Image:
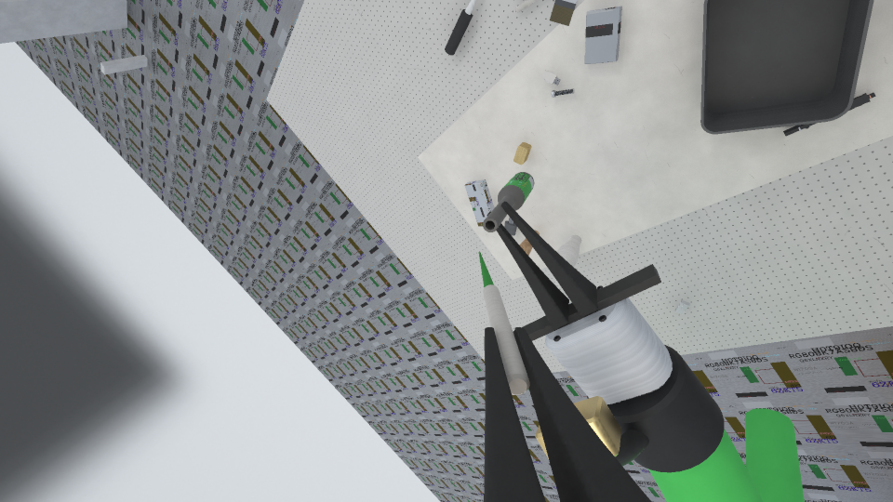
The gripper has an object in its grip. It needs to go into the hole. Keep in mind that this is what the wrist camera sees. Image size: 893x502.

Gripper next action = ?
Tilt the object's rear end 20 deg left and 5 deg down in the image, pivoting on its tip. Move the object 0.6 mm right and 9.7 mm up in the image. Then guide it straight in.
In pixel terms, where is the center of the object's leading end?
[479, 252]
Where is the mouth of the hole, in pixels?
[490, 225]
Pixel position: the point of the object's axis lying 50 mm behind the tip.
[489, 288]
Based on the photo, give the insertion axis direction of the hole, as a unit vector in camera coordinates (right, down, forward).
[0.34, -0.37, 0.86]
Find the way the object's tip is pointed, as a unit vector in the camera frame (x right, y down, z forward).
[-0.01, -0.31, 0.95]
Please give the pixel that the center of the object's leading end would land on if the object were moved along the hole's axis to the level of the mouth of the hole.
[488, 240]
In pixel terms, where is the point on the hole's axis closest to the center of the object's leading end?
[481, 236]
